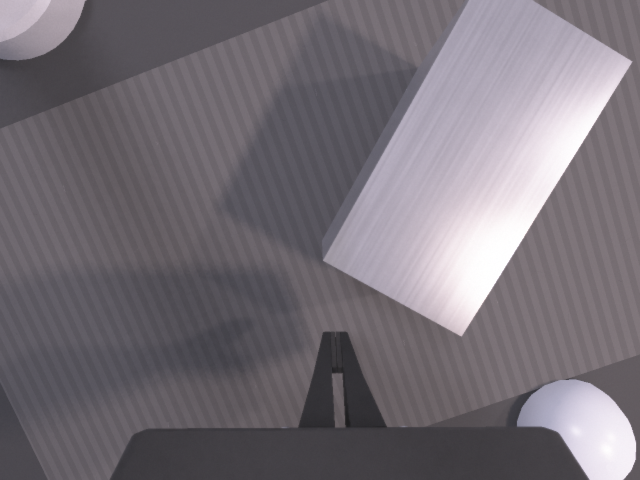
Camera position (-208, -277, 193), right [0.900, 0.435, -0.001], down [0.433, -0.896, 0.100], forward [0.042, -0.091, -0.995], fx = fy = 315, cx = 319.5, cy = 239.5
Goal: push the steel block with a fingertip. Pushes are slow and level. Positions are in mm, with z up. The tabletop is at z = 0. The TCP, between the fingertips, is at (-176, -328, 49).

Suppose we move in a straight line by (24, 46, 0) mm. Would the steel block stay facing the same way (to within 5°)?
No.

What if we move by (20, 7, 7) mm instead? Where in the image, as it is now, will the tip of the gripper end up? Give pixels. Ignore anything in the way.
(382, 345)

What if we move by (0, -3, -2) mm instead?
(331, 338)

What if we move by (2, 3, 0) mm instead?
(341, 331)

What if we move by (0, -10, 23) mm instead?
(326, 379)

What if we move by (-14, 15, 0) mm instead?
(322, 294)

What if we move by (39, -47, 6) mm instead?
(365, 459)

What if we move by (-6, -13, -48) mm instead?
(314, 318)
